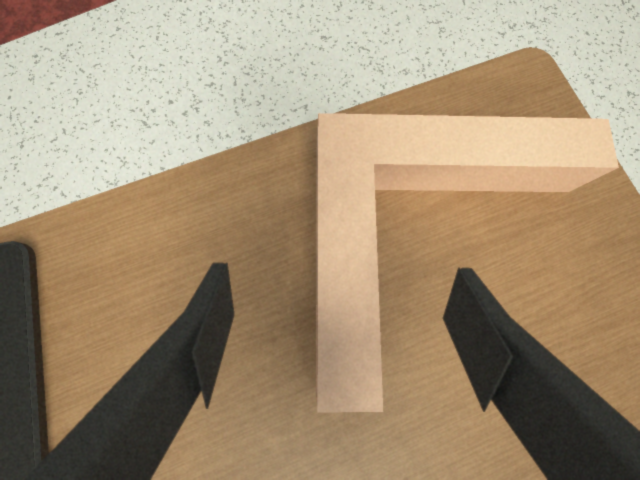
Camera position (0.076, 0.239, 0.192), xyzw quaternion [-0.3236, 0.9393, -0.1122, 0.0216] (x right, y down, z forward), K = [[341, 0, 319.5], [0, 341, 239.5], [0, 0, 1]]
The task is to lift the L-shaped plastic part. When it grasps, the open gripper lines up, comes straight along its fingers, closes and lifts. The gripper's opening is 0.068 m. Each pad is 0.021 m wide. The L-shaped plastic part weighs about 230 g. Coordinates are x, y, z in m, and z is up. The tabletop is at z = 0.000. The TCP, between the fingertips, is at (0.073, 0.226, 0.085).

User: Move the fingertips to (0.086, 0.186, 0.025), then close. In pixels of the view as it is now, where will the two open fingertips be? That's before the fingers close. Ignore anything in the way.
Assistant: (291, 221) and (425, 224)

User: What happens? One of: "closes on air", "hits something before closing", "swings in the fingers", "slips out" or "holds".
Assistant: holds
